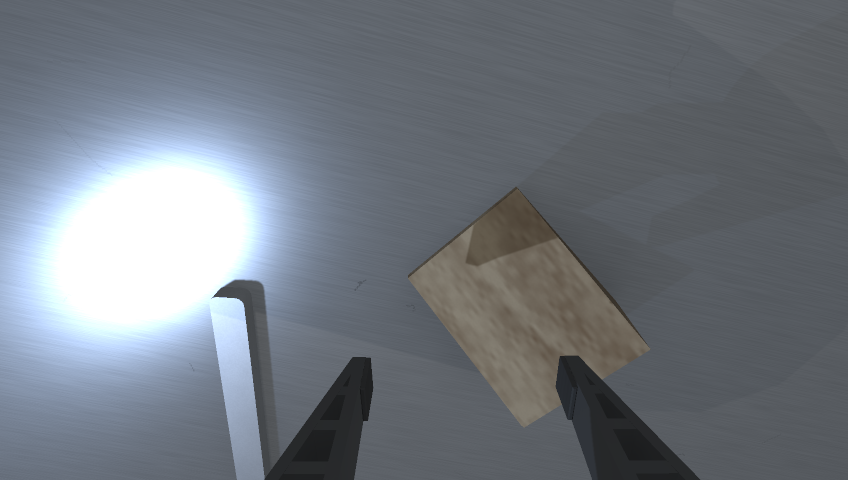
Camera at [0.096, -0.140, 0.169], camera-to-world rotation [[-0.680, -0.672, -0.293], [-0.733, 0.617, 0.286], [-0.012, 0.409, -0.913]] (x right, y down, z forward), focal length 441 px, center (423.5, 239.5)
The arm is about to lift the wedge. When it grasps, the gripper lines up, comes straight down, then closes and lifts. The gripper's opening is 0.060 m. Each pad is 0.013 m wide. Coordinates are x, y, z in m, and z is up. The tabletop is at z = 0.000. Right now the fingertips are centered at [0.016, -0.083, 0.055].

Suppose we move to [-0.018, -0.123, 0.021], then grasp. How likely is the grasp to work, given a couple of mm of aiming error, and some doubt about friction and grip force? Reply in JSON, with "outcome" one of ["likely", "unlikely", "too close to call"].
{"outcome": "unlikely"}
